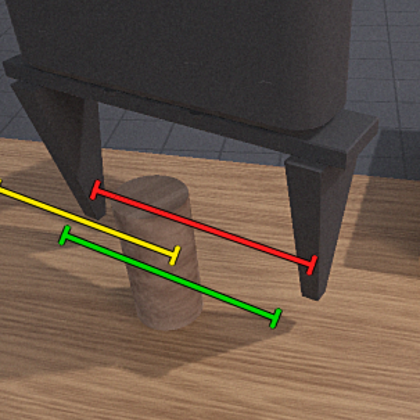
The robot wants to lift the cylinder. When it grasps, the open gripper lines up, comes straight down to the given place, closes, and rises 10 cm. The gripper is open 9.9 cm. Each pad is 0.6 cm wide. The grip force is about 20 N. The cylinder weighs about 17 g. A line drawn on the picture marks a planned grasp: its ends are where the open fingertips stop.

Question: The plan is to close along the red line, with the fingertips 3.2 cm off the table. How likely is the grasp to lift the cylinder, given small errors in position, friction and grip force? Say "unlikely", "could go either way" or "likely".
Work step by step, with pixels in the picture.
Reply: Open fingertips: [95, 189] and [311, 265]
Way in: clear.
The fingers overlap it by 2.1 cm from their tips.
They only catch its edge, so the first finger pushes it aside.
Answer: unlikely
